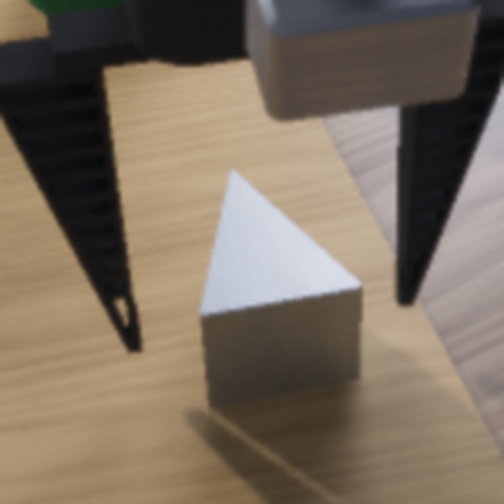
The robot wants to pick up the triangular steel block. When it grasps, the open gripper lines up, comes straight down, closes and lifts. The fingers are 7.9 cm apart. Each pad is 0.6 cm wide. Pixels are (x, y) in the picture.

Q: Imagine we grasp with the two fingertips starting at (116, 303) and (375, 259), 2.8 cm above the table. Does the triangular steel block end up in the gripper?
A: Yes
